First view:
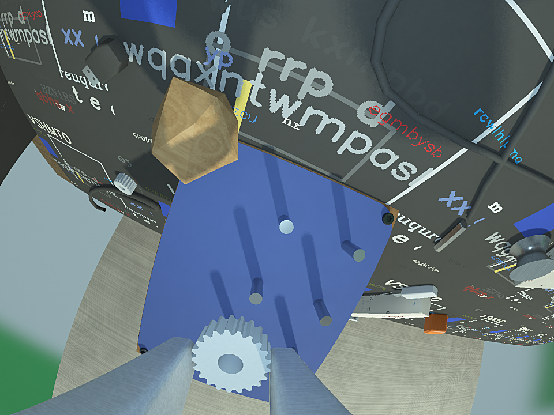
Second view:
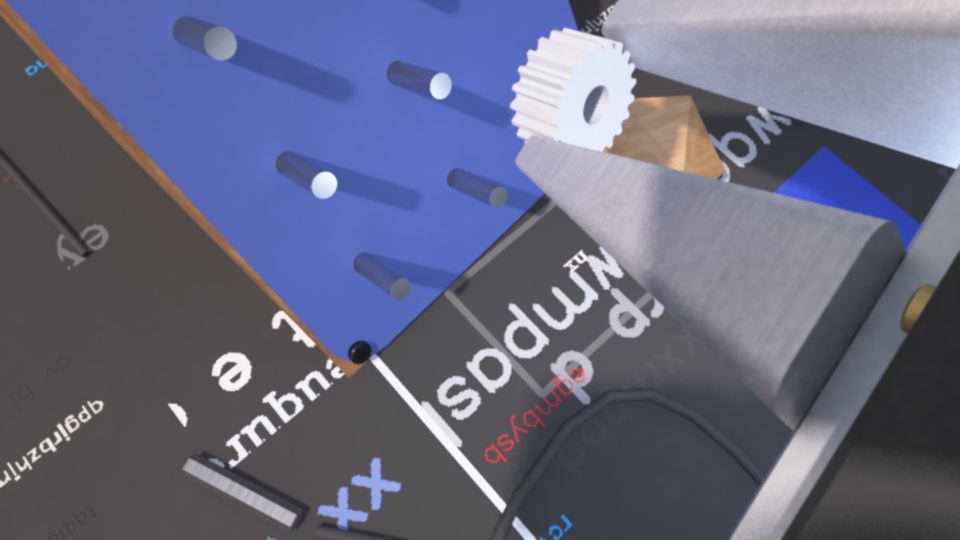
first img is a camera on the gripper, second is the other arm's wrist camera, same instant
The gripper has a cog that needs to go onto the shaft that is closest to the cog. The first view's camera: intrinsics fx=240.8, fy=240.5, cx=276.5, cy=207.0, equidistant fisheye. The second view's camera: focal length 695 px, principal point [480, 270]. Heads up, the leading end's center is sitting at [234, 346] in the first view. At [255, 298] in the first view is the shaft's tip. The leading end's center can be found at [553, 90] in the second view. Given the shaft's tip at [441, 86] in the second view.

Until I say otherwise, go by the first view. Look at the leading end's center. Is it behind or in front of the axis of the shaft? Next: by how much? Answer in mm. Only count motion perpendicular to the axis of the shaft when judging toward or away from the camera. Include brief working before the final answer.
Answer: The first view: leading end at [234, 346], shaft at [255, 298]
The second view: leading end at [553, 90], shaft at [441, 86]
Let g be the gap along the axis, d the offset away from the first view's camera, and s the offset to the right in the first view
s ≈ -4.6 mm
In the first view it looks 15.6 mm out along the axis: 0.45 g + 0.89 d + 0.04 s = 15.6
In the second view it looks 19.5 mm out along the axis: 0.59 g - 0.71 d - 0.39 s = 19.5
Solving: g = 31.9 mm, d = 1.6 mm
So: Behind, 1.6 mm
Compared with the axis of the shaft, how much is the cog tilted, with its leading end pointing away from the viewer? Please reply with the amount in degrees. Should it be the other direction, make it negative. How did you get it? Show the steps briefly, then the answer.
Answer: Leading end at [234, 346]
10 mm back along its center line: [230, 364]
If it were straight, that would be at [230, 367]
The difference has a component of 3.3 px toward the viewer
At about 2.56 px/mm, that's 3.3 / 2.56 = 1.3 mm
Its back end leans asin(1.3 / 10) = 7° that way, so its leading end points away from the viewer
So: 7
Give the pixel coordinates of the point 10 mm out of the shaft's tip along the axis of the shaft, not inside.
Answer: [254, 310]
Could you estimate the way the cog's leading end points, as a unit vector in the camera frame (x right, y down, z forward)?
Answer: [-0.05, 0.04, 1.00]
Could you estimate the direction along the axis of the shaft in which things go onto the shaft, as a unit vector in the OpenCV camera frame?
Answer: [-0.03, -0.08, 1.00]
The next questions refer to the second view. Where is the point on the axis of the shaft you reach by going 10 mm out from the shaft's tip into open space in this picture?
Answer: [469, 94]
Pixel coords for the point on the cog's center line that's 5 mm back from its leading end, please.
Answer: [574, 97]
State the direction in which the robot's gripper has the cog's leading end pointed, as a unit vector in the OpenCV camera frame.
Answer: [-0.67, -0.41, 0.62]
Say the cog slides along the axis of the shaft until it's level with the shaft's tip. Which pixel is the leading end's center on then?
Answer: [449, 64]
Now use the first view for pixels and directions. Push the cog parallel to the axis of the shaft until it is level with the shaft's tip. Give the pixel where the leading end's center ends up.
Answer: [244, 300]
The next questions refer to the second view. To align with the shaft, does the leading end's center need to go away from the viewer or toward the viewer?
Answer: Toward
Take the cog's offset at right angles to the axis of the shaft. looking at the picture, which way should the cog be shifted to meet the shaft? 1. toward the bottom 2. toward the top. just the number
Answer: 1
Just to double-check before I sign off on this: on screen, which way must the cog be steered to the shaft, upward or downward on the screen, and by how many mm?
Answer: Downward, 4.7 mm
